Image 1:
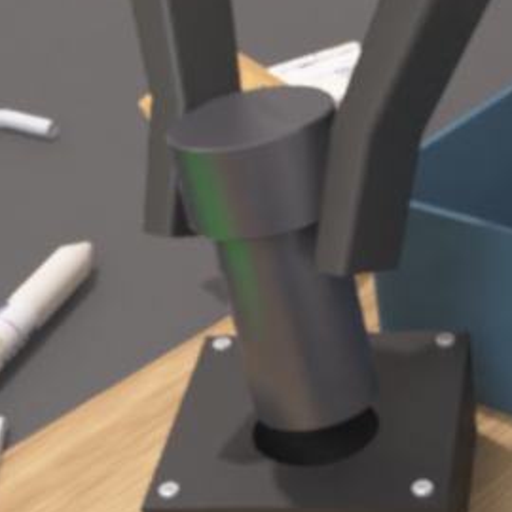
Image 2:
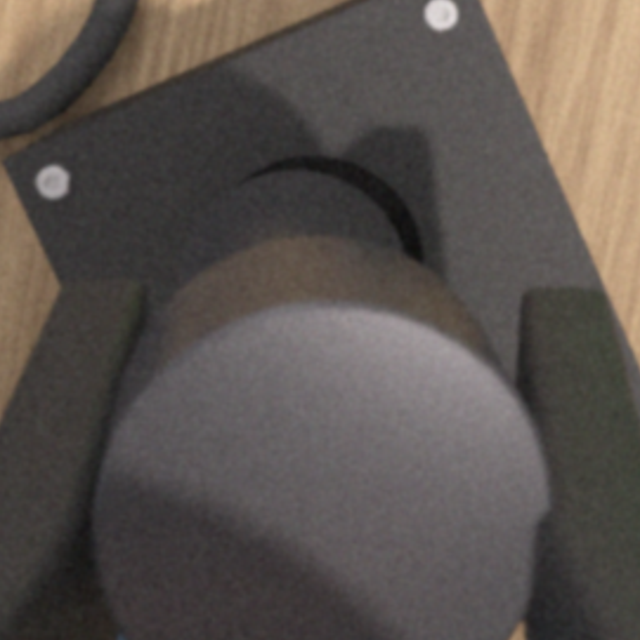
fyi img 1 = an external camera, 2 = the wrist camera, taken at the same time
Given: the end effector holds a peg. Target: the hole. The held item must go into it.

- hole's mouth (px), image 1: (315, 428)
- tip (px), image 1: (317, 397)
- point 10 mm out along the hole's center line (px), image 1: (310, 392)
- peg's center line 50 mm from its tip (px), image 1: (269, 198)
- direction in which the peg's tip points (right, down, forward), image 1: [0.19, 0.90, 0.40]
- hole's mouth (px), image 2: (314, 263)
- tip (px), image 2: (294, 280)
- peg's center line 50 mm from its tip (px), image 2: (314, 431)
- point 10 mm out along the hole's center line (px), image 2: (308, 283)
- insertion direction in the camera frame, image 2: [0.01, -0.10, 1.00]
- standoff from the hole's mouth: 9.2 mm
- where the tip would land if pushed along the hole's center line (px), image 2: (300, 262)
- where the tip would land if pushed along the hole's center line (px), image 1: (321, 430)
